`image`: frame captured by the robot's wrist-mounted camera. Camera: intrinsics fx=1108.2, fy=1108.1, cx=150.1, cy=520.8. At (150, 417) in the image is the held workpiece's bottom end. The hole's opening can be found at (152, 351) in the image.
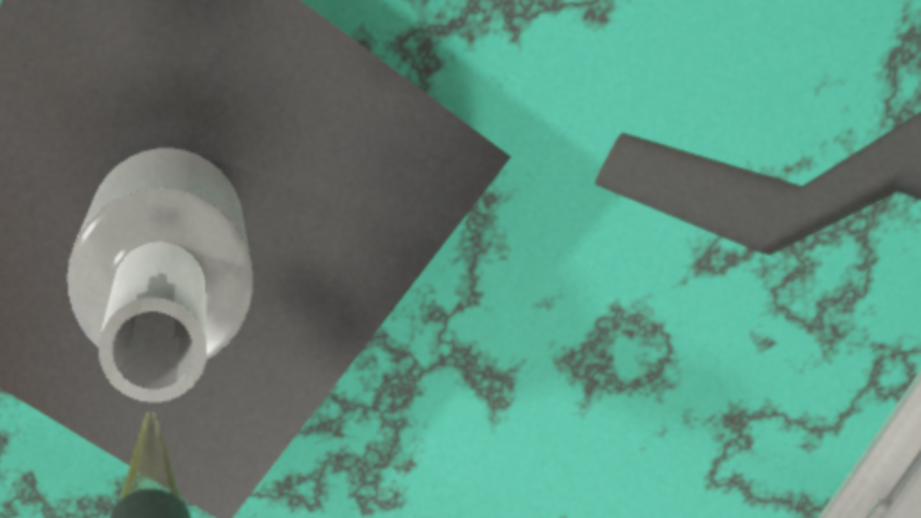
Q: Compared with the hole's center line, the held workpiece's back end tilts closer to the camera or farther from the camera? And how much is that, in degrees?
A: 0°
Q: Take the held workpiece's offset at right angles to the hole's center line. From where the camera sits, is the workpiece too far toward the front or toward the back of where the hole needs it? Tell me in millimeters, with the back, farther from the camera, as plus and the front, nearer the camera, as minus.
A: +10.9 mm
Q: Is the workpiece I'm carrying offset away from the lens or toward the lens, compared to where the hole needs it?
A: It's offset away from the lens.
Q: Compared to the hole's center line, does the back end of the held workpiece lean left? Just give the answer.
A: No
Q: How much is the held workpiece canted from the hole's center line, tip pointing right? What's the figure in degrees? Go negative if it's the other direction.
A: -2
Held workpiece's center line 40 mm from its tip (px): (150, 507)
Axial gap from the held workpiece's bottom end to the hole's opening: 7.6 mm
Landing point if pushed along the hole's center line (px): (151, 403)
